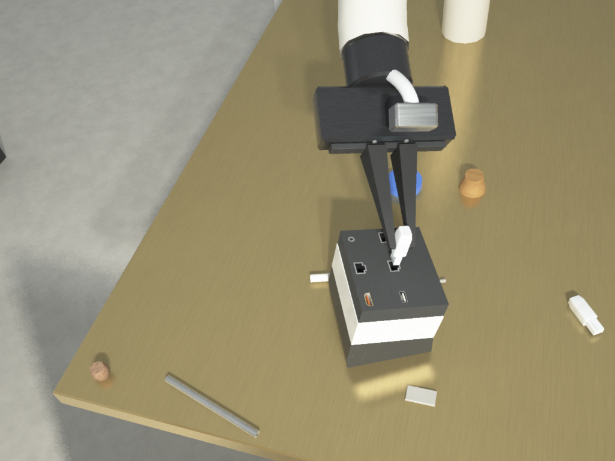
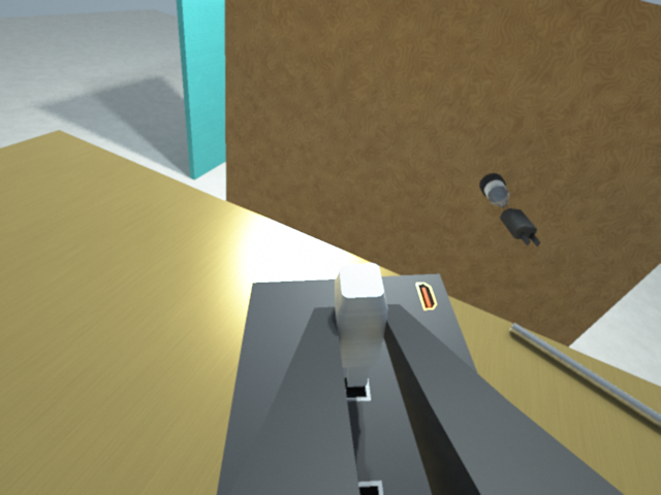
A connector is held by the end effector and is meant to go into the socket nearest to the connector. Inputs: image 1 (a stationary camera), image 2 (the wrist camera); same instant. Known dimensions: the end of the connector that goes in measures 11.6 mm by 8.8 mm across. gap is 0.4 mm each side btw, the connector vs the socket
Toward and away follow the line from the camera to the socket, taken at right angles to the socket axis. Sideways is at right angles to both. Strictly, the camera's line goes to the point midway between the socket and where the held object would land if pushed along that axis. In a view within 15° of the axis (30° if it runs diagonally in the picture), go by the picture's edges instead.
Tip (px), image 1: (394,260)
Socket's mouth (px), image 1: (393,265)
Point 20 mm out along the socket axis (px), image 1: (397,253)
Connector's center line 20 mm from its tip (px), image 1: (399,248)
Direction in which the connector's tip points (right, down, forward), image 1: [-0.11, 0.66, 0.74]
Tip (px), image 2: (355,370)
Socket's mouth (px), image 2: (355,381)
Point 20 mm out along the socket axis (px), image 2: (356,351)
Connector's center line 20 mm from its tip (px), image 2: (357,337)
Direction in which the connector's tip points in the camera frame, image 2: [0.02, 0.75, 0.66]
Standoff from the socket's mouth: 8 mm
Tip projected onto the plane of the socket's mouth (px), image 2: (355,382)
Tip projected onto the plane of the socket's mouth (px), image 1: (393,265)
